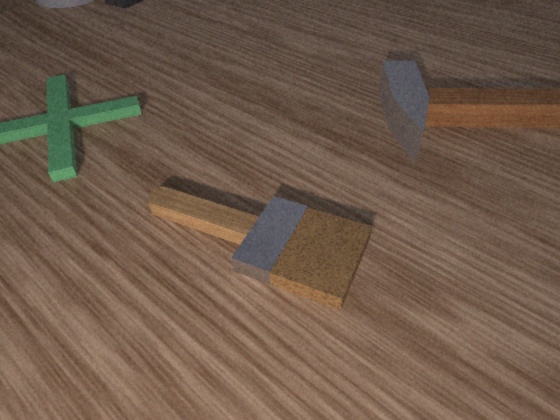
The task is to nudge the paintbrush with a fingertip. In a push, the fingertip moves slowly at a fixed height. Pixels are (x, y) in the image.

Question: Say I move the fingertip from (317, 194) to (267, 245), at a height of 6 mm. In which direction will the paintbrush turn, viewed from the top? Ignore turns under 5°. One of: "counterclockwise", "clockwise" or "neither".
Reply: clockwise
